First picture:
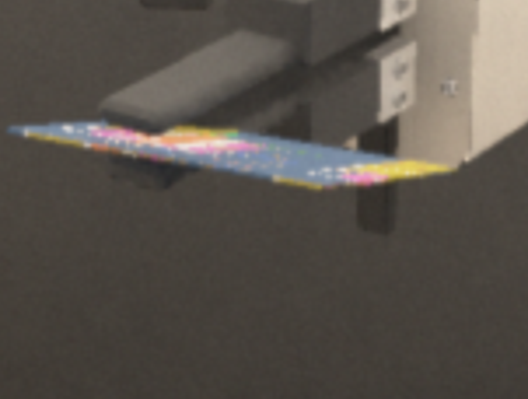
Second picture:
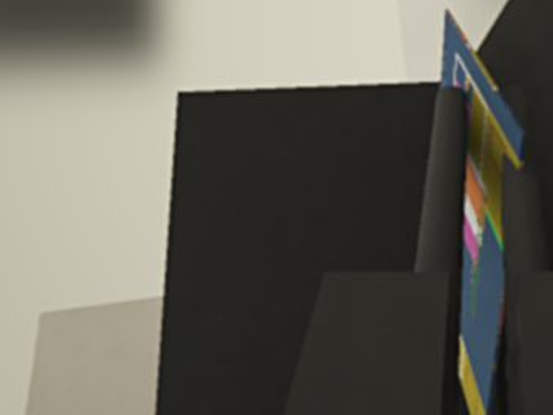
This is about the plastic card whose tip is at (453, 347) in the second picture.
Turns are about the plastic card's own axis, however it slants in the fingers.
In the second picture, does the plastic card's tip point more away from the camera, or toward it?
away

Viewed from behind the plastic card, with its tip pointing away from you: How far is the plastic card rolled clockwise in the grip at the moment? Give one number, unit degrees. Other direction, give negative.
-17

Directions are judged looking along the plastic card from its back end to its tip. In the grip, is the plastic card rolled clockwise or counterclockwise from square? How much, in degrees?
counterclockwise, 17 degrees
